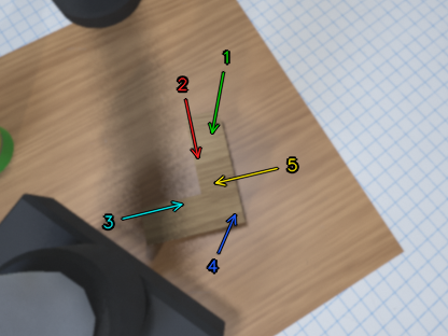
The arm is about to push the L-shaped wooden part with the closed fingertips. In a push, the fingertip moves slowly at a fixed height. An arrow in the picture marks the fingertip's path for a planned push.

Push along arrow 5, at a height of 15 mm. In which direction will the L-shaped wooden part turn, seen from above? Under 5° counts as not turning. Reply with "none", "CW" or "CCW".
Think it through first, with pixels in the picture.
The push goes from (277, 168) to (215, 182).
In the picture, it goes mostly left.
The center of mass is at (202, 186).
The push's line passes through the center of mass.
Pushing left, through the center of mass, slides it with almost no turn.
Answer: none
